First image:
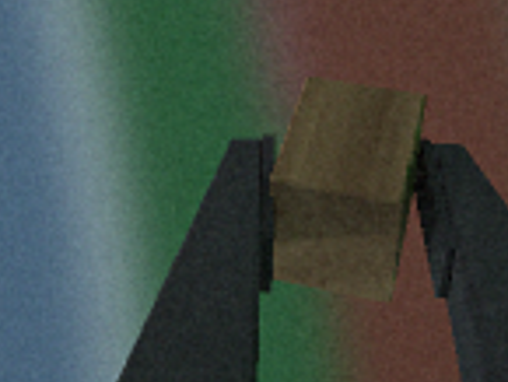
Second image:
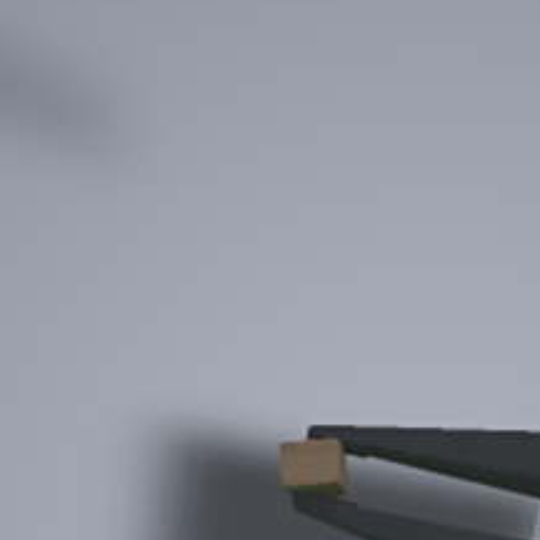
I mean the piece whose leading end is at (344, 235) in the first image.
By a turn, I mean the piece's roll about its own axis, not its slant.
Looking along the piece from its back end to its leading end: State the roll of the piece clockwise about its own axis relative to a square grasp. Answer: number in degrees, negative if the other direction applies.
14

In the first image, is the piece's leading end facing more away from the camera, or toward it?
away
